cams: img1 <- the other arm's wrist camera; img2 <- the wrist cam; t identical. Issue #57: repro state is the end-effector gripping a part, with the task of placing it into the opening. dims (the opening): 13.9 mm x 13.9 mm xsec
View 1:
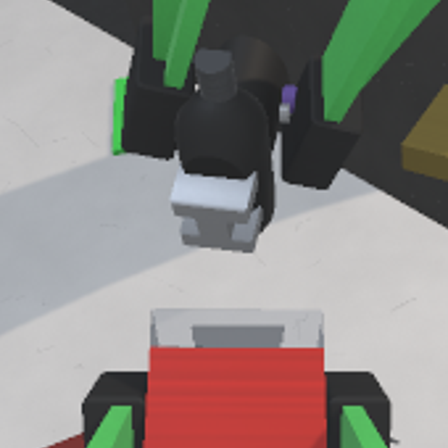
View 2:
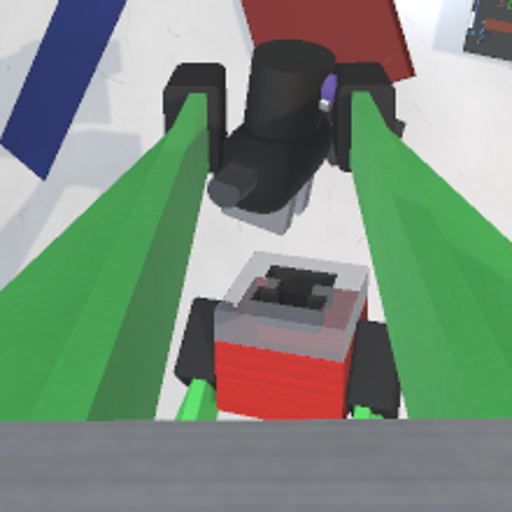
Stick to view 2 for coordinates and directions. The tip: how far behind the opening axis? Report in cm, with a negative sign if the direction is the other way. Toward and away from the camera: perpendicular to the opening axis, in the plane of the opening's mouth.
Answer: -0.46
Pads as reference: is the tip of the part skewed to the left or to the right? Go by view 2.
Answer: left
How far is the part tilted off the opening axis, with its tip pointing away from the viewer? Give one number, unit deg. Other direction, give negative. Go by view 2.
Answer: 5.4
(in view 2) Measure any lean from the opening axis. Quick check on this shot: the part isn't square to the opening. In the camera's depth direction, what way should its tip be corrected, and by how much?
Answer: Toward the camera, 5.4°
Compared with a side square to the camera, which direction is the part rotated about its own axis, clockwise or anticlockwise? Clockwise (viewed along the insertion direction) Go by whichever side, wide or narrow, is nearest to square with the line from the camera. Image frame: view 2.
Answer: clockwise
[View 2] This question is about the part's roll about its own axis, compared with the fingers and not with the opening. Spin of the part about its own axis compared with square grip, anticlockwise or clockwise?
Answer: clockwise
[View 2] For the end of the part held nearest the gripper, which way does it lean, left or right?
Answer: right
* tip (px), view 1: (212, 229)
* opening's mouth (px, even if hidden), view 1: (238, 346)
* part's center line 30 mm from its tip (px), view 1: (248, 92)
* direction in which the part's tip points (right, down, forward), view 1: [-0.21, 0.92, -0.34]
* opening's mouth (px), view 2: (295, 286)
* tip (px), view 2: (265, 211)
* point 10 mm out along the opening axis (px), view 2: (295, 244)
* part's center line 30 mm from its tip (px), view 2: (291, 71)
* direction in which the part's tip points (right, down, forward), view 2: [-0.17, 0.91, 0.38]
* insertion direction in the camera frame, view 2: [0.01, 0.96, 0.29]
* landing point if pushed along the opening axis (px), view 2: (266, 298)
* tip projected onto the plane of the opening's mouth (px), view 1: (209, 329)
